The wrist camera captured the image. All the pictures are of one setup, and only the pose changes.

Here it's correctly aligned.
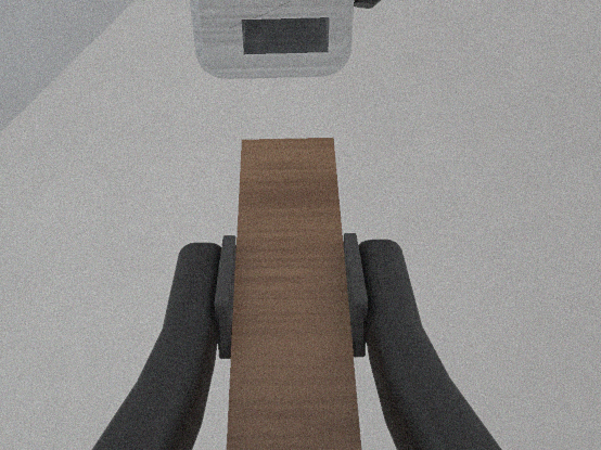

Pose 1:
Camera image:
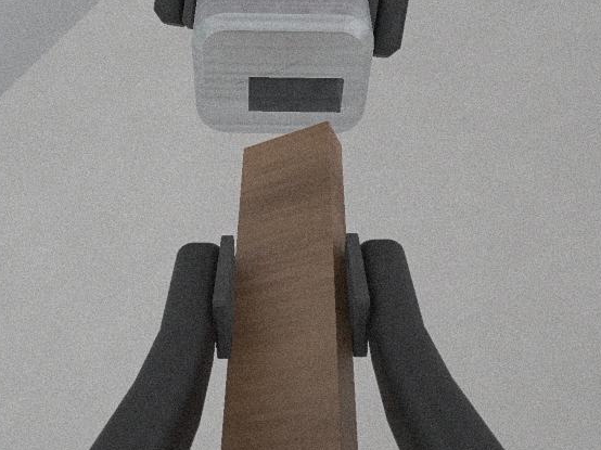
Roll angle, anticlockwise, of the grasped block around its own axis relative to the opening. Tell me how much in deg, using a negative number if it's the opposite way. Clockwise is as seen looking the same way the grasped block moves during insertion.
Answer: 26.2

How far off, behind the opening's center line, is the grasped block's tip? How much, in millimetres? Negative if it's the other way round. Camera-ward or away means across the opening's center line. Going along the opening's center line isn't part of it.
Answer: -3.3

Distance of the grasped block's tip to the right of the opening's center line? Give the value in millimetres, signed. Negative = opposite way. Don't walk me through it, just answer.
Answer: -0.8

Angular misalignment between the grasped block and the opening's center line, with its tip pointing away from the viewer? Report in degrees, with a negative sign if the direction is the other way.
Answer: -0.3

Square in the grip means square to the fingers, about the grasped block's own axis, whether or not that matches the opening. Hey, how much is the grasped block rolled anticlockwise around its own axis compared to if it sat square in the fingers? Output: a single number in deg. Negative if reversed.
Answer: 23.5

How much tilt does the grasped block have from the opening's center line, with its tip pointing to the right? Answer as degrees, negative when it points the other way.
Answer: 1.3

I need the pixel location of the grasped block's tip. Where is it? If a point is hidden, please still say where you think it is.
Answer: (292, 146)

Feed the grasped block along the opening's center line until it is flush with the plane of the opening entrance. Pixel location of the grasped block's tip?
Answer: (290, 80)

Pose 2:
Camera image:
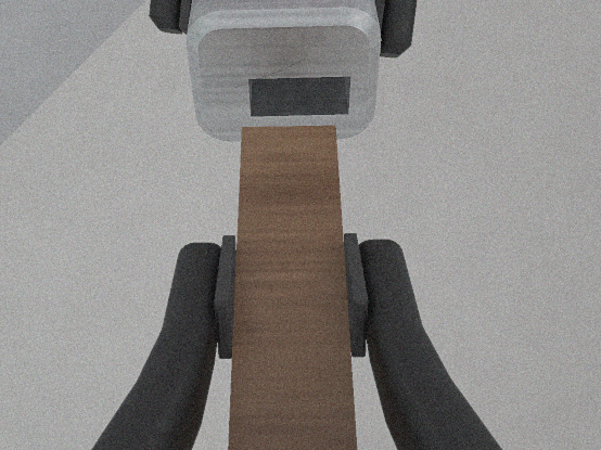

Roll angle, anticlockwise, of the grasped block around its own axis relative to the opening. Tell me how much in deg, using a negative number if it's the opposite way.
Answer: 0.0

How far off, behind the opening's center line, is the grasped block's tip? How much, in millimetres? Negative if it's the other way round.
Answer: 0.4

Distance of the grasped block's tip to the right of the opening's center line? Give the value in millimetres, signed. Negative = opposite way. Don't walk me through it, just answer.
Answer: -2.0

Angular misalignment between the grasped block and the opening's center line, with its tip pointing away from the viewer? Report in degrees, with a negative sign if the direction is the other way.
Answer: -7.4

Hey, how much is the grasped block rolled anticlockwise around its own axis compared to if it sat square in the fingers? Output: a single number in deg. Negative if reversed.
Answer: 0.0

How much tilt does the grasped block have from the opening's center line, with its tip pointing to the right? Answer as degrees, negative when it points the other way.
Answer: 0.5

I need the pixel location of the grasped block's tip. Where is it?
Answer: (288, 138)

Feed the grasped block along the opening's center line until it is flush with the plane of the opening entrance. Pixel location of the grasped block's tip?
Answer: (288, 99)

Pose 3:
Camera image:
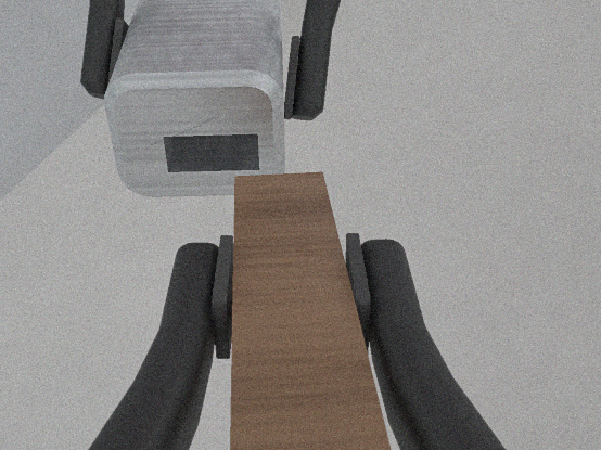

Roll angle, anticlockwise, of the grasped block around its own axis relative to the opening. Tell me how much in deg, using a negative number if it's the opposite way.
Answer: 0.0

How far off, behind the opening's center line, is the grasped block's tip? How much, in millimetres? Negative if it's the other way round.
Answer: -1.2

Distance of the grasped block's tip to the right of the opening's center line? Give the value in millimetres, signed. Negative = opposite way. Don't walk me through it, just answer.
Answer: 12.0

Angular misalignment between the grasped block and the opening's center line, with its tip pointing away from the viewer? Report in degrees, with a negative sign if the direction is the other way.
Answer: 11.7

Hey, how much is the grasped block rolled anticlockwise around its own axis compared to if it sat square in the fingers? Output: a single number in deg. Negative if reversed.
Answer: 0.4

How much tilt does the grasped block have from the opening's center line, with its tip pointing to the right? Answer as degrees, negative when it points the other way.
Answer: -1.4

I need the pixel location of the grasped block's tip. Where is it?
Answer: (279, 189)

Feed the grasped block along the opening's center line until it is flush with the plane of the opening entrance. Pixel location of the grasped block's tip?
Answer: (278, 151)
